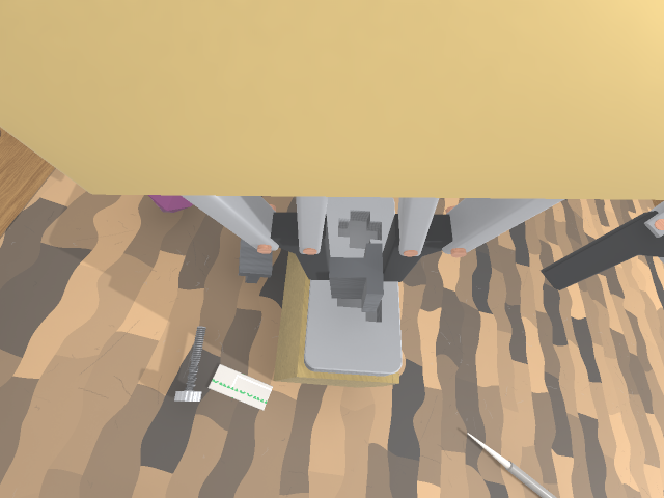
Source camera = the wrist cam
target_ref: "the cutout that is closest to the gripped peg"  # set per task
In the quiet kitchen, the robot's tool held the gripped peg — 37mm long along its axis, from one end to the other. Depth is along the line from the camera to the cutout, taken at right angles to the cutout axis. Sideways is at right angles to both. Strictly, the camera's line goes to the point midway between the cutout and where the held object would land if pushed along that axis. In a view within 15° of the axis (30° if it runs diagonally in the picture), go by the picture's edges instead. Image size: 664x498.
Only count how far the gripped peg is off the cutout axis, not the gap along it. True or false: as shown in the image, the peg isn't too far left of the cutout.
False

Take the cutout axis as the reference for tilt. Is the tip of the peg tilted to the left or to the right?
The tip is tilted to the right.

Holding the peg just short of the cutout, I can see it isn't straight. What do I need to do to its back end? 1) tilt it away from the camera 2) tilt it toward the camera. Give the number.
1

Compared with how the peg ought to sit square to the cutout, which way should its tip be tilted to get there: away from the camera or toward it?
Toward it
